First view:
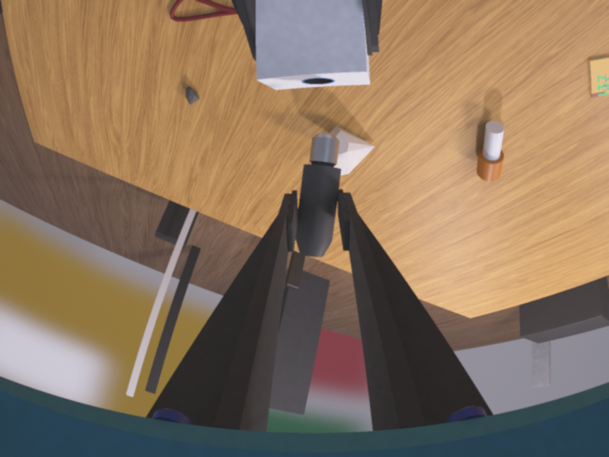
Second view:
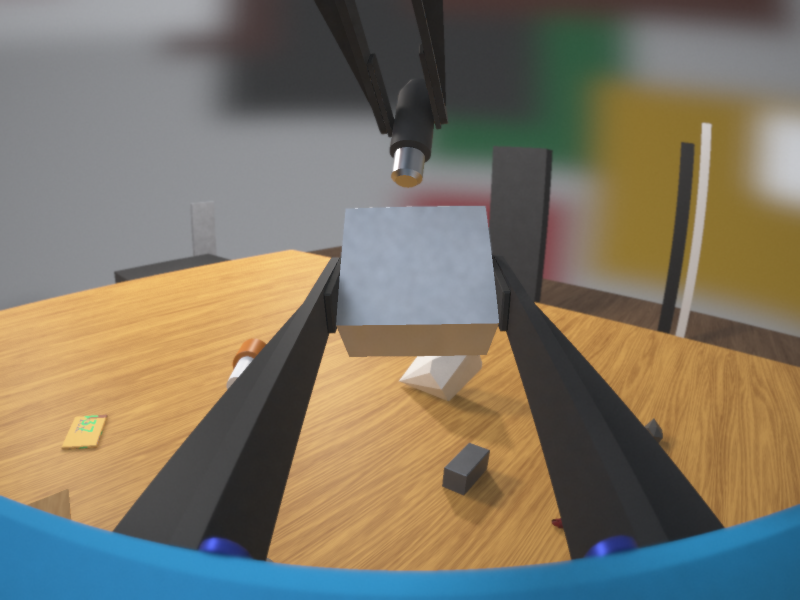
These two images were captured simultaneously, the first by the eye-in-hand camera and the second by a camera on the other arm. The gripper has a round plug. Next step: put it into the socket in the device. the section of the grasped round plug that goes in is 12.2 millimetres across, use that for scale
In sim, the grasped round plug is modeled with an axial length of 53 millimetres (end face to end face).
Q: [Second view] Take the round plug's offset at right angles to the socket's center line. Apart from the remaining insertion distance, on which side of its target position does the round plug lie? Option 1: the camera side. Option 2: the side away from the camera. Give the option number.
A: 2
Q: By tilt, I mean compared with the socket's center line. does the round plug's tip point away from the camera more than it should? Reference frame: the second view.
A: yes
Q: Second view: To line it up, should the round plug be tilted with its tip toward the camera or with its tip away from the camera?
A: Tilt it 8° with its tip toward the camera.
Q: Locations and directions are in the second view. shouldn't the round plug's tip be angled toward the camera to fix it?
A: yes
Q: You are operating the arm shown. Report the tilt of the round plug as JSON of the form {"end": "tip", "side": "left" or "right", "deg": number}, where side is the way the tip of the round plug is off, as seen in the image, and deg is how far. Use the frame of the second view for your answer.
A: {"end": "tip", "side": "left", "deg": 7}
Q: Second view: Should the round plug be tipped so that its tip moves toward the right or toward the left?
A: Its tip should move toward the right.
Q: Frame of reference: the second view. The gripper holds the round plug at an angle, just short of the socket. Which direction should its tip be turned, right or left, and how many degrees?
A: Right, 7 degrees
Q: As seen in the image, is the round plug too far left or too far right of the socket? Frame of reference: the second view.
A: Too far left
